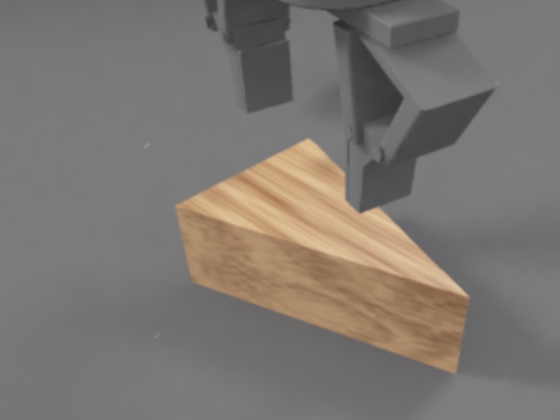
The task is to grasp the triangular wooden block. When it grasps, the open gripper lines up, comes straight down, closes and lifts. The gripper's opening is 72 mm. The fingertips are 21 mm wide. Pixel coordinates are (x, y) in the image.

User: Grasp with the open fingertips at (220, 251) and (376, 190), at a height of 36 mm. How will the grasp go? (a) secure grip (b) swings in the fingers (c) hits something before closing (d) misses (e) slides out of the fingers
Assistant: a
